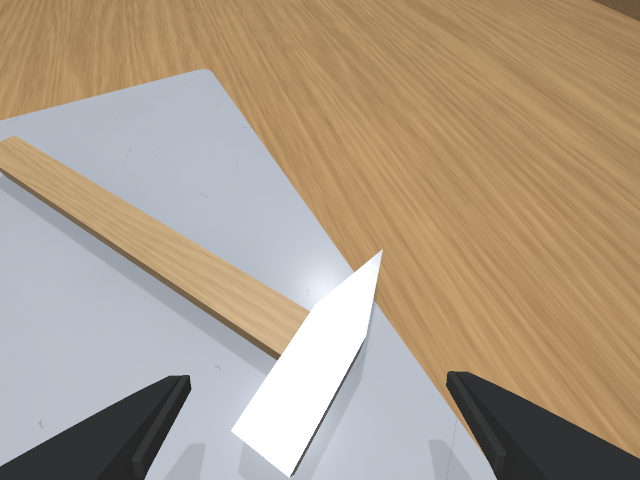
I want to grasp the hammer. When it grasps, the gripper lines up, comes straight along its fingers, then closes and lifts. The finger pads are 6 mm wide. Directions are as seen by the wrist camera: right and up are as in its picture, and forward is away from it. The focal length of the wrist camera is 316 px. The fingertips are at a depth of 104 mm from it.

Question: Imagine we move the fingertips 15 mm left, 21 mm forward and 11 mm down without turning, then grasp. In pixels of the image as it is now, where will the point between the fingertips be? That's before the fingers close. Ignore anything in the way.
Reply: [281, 383]

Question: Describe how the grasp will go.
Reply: It's held firmly, and lifts cleanly.
